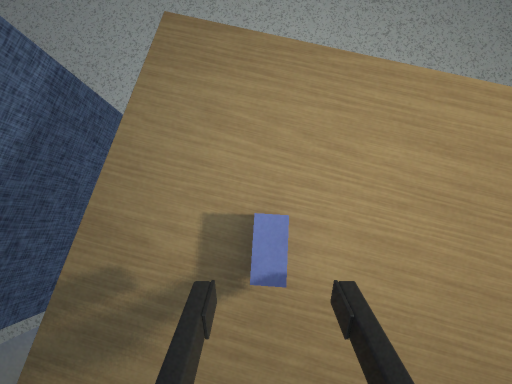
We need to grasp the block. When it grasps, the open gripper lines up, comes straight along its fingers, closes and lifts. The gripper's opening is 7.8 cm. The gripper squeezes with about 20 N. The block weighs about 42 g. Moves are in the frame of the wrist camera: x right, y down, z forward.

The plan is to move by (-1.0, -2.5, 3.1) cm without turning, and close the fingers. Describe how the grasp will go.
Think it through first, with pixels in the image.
Open fingertips: (211, 242) and (305, 242)
Their height above the table: 2.2 cm
Way in: clear.
The fingers overlap it by 1.6 cm from their tips.
Width at the pads: 2.7 cm
Once gripped, the pads press on it head-on.
Weight: about 42 g
Center of mass: (268, 247)
The pads can hold that.
Answer: It's held firmly, and lifts cleanly.
